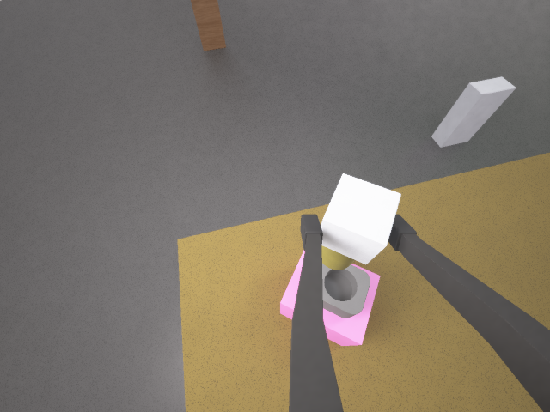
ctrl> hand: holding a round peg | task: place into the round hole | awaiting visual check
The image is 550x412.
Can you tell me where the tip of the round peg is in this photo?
(335, 251)

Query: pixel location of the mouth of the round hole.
(340, 283)

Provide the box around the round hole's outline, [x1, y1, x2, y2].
[324, 267, 357, 301]

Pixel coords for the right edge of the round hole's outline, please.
(357, 283)

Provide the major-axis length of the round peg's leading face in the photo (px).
38

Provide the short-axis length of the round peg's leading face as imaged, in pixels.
34

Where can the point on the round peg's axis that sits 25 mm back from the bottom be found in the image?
(342, 241)

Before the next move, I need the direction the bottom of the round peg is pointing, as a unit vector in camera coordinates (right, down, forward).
[0.03, 0.49, 0.87]

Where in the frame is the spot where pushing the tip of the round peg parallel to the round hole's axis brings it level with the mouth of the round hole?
(323, 273)

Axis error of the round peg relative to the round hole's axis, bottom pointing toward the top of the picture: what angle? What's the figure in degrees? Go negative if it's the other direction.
+1

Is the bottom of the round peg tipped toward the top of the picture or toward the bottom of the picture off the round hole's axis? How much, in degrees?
1° up

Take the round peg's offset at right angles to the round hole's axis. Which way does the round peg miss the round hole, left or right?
left

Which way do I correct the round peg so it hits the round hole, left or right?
right

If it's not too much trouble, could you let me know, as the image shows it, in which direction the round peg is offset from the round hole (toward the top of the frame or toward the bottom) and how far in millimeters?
Toward the top of the frame, 11.5 mm

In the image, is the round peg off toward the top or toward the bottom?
Top
